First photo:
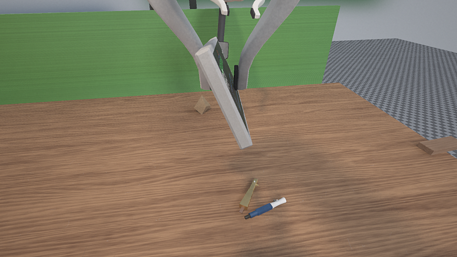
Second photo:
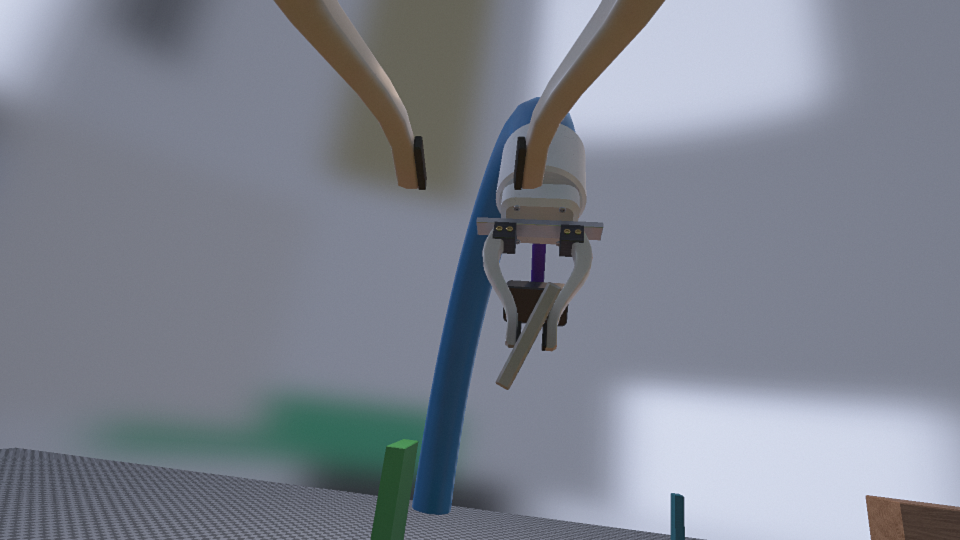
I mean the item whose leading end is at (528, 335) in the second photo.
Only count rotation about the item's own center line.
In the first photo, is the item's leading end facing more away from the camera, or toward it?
away
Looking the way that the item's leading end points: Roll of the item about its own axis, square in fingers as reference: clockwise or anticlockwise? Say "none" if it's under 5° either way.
anticlockwise
